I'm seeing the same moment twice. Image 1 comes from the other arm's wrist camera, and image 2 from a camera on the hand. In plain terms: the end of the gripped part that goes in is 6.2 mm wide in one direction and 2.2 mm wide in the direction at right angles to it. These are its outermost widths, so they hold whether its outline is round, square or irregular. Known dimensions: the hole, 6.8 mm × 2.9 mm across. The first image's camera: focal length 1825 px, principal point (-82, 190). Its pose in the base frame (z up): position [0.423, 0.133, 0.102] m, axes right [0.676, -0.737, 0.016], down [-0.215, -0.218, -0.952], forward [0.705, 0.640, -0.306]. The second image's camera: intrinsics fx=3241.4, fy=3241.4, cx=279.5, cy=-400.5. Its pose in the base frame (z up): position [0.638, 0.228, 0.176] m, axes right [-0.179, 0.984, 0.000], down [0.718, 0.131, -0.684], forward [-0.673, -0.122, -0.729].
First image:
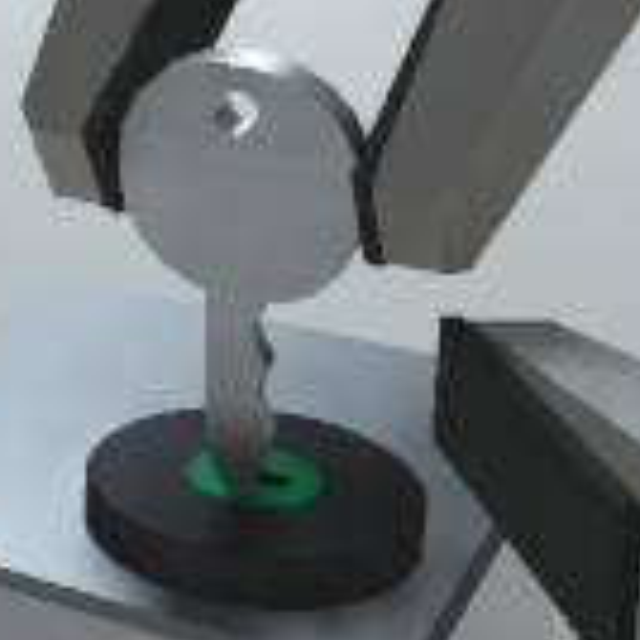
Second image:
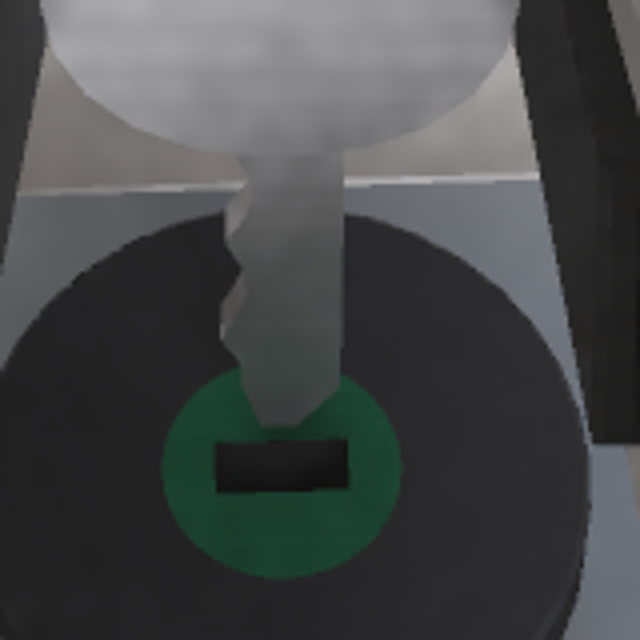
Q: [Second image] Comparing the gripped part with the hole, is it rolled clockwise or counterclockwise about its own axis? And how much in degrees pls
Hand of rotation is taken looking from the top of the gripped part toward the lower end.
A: clockwise, 2°

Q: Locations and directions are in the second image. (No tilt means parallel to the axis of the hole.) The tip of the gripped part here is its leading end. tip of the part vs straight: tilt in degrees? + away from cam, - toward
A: -10°

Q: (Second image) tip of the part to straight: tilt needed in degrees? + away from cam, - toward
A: +10°

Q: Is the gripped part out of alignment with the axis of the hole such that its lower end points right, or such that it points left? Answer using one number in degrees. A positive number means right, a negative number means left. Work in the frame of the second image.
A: 0

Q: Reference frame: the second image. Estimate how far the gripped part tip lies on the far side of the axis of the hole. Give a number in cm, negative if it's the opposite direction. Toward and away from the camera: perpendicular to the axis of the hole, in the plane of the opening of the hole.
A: 0.32

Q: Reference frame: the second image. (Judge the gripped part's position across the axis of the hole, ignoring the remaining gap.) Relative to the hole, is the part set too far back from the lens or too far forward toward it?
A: Too far back from the lens, 3.2 mm.

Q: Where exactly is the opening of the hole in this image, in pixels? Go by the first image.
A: (254, 475)

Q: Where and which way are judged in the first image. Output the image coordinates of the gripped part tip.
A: (242, 485)

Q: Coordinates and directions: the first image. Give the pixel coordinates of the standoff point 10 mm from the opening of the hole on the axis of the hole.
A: (262, 376)

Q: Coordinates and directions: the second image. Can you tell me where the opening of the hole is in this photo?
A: (281, 466)

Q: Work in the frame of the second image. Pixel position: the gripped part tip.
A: (279, 407)

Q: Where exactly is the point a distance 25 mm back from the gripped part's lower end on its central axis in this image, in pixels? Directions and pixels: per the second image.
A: (279, 62)

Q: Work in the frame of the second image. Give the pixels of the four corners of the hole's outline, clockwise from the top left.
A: (214, 443), (347, 438), (350, 490), (215, 494)

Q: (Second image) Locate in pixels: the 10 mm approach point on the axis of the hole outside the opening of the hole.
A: (281, 366)

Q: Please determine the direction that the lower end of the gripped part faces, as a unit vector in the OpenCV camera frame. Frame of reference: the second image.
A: [0.00, 0.80, 0.60]

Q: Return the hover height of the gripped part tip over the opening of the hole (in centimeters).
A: 0.03 cm

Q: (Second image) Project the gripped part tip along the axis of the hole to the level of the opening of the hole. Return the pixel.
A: (279, 410)

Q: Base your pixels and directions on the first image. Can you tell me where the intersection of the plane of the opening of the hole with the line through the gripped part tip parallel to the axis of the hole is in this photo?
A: (242, 489)

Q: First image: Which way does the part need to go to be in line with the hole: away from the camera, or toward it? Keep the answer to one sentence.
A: It needs to go away from the camera.

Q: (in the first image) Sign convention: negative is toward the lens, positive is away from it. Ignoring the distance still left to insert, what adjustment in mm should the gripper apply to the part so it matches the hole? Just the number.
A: 3.0
